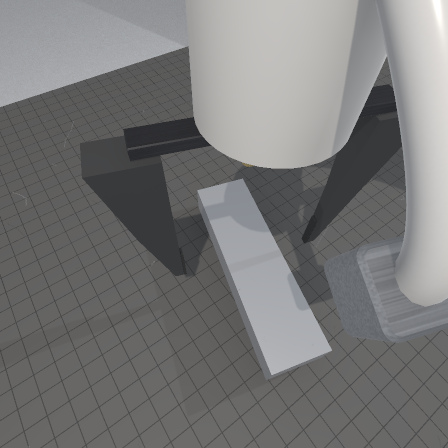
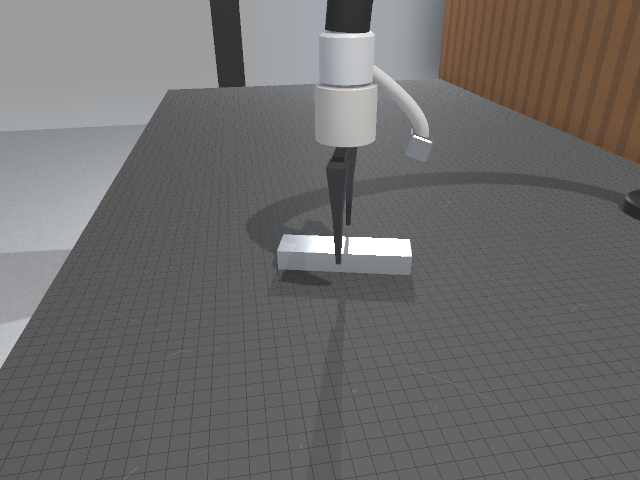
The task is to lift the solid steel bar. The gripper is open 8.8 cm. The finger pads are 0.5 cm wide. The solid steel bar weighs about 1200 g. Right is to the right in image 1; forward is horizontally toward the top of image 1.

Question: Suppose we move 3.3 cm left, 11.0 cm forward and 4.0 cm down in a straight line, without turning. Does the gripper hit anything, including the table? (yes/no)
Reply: yes
